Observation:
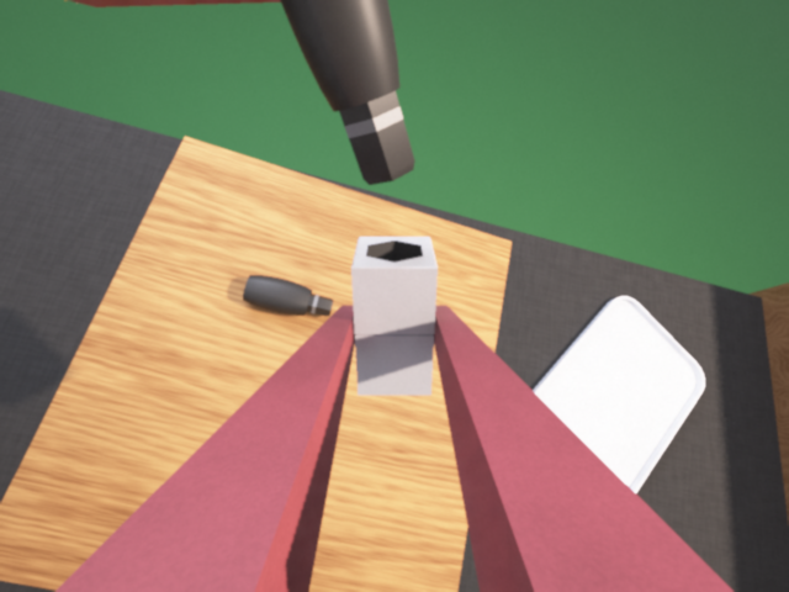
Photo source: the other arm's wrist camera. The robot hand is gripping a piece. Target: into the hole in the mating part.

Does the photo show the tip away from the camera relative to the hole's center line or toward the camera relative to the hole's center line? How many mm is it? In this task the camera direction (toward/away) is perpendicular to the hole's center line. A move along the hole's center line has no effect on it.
4.3 mm away
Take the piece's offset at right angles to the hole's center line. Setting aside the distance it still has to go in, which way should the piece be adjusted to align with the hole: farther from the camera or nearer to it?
Nearer
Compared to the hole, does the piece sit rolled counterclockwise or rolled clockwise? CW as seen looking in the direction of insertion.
Counterclockwise
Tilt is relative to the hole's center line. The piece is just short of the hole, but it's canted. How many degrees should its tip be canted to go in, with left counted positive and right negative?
+17°
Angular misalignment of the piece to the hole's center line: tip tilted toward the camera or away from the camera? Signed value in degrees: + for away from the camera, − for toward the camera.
6
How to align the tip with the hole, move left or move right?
Right
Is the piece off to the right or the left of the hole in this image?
The left
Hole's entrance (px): (394, 250)
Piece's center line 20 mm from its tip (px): (370, 113)
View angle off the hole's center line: 70 degrees
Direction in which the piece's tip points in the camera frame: [0.30, 0.80, 0.52]
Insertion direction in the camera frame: [0.00, 0.89, 0.45]
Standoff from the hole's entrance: 25.9 mm
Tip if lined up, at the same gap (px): (394, 176)
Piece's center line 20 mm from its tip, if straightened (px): (389, 109)
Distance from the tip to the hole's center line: 4.5 mm
